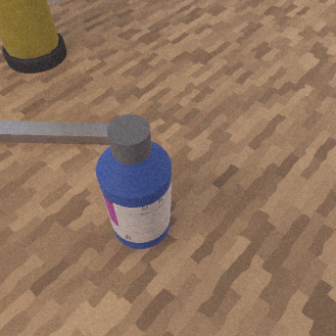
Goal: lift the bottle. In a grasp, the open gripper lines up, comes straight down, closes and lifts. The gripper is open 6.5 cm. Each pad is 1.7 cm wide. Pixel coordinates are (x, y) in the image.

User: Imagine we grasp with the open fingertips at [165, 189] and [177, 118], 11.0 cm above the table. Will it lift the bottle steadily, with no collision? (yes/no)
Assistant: no
